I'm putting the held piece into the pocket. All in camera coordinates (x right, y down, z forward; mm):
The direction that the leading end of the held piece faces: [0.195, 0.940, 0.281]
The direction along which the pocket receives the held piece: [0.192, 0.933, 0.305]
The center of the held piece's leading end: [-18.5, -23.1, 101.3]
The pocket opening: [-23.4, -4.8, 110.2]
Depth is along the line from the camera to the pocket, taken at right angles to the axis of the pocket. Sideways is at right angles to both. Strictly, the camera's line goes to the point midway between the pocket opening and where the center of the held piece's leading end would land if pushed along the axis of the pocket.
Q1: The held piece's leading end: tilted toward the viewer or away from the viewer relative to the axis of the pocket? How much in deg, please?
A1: 1 degree toward

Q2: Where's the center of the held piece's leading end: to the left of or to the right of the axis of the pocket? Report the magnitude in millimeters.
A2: 7.9 mm right

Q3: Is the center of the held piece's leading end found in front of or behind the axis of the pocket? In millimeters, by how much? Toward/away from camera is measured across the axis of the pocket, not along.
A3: 4.6 mm in front
